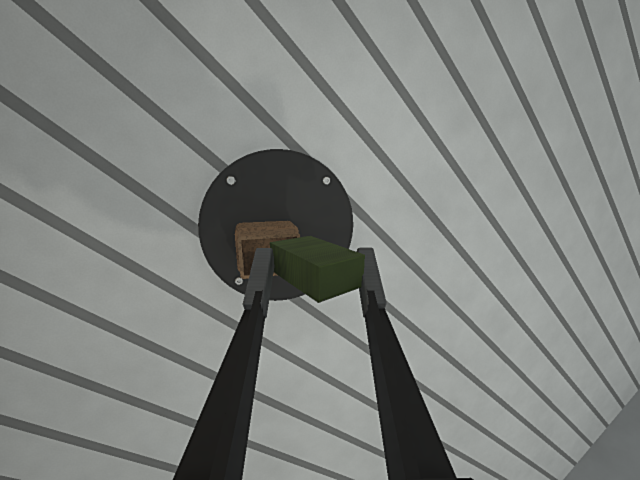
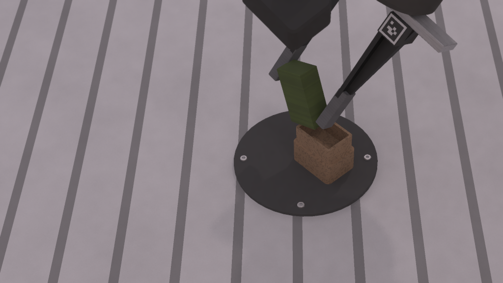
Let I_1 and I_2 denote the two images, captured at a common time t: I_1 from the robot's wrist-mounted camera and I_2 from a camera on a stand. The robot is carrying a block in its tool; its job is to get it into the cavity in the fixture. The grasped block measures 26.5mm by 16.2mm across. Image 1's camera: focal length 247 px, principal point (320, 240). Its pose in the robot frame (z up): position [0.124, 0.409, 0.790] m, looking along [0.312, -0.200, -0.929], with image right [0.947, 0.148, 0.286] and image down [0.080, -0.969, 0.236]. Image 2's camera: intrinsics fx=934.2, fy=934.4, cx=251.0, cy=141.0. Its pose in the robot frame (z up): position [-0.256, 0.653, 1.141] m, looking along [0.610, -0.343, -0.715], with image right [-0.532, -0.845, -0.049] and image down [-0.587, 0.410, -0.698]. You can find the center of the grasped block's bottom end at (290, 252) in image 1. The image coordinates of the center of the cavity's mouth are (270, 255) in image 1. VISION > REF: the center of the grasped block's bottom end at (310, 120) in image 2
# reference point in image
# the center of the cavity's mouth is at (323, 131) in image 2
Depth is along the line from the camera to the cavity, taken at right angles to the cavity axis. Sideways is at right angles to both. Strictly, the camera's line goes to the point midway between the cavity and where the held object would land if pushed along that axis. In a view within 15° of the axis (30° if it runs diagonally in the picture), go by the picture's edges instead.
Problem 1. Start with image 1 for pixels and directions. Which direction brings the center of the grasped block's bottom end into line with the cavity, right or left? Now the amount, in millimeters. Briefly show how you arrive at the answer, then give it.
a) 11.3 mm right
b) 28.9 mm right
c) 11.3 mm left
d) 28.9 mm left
Tip at (290, 252), cavity at (270, 255)
Gap along the axis ≈ 4.6 mm
Pushed straight in, it lands at (289, 249)
Its miss has a component of 19.4 px right
Scale that way ≈ 1.71 px/mm
Offset = 19.4 / 1.71 = 11.3 mm
Final answer: c
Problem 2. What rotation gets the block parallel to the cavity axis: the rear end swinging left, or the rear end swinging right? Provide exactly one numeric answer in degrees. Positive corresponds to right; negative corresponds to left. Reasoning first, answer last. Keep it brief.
Tip at (290, 252)
30 mm back along its center line: (322, 267)
If it were straight, that would be at (302, 270)
The difference has a component of 19.7 px right
At about 2.1 px/mm, that's 19.7 / 2.1 = 9.4 mm
Its rear end leans asin(9.4 / 30) = 18° that way, so its tip points left
Final answer: -18
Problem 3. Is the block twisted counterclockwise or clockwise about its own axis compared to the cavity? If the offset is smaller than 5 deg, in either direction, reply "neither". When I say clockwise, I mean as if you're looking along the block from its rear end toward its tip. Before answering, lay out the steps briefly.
Across its tip, its midline runs from (290, 239) to (291, 264)
Matched to the cavity, that would run from (290, 239) to (291, 264)
So it's rolled about 0°
Final answer: neither
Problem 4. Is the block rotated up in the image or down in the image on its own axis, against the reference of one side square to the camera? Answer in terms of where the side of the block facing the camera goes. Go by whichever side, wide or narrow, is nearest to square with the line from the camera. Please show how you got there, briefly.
Across its tip, its midline runs from (290, 239) to (291, 264)
Square to the camera, that would run from (296, 240) to (284, 263)
So it's rolled about 32° down in the image
Final answer: down
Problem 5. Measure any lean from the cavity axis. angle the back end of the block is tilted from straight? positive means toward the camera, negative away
-8°
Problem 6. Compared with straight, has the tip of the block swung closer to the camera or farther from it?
closer
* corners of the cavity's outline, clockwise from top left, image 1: (241, 240), (296, 236), (297, 270), (244, 275)
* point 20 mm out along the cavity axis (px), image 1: (274, 267)
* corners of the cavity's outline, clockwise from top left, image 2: (298, 127), (319, 113), (349, 134), (328, 149)
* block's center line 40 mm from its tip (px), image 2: (298, 73)
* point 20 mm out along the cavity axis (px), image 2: (324, 111)
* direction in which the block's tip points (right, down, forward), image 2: [0.26, 0.84, 0.48]
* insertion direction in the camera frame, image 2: [0.05, 0.70, 0.71]
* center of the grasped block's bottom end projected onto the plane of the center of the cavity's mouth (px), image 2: (310, 125)
